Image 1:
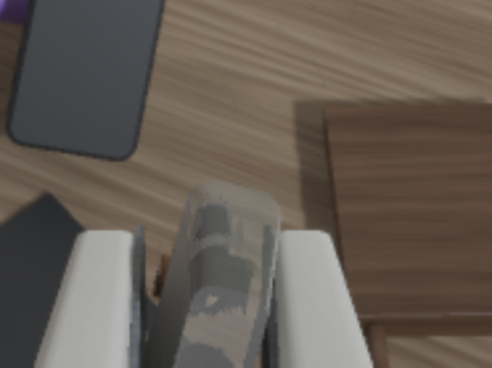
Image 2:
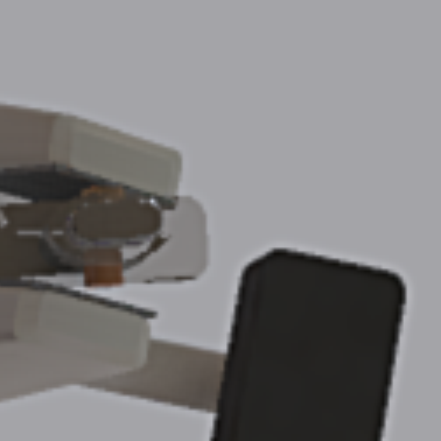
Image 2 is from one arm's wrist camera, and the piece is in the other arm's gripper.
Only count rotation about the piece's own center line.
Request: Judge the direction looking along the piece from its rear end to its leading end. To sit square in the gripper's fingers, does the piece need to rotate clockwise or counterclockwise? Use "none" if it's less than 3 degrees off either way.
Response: Counterclockwise
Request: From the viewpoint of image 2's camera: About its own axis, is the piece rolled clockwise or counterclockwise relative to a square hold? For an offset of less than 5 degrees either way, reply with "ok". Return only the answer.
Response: Counterclockwise
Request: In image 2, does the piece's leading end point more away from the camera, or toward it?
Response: Toward
